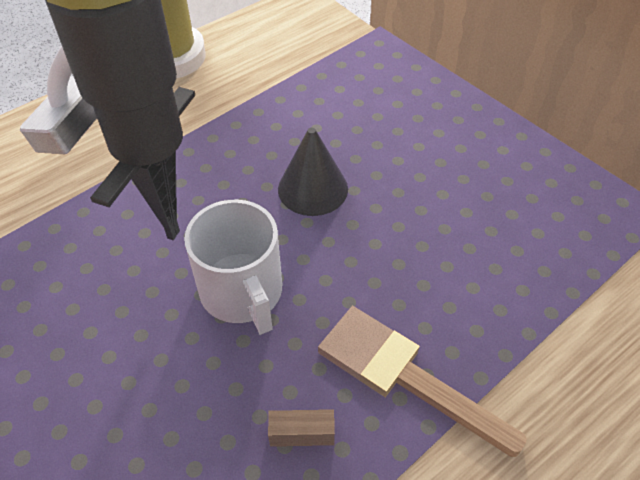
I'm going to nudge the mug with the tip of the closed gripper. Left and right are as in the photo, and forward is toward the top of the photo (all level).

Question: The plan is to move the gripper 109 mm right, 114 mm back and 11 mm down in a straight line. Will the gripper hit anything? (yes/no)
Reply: yes
